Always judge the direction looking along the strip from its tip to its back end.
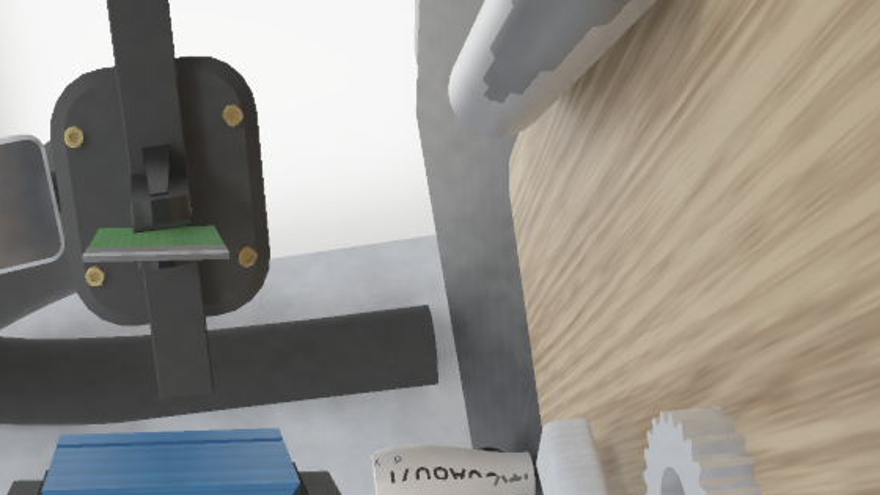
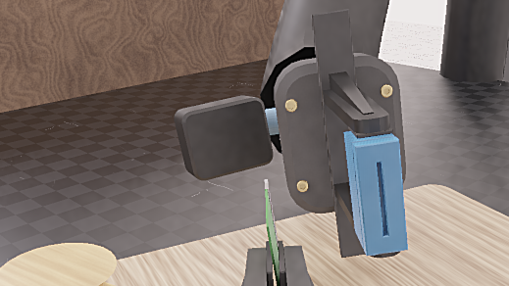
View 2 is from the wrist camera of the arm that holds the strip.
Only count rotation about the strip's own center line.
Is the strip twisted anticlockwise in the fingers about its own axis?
No
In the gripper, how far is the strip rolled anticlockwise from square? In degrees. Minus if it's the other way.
-6
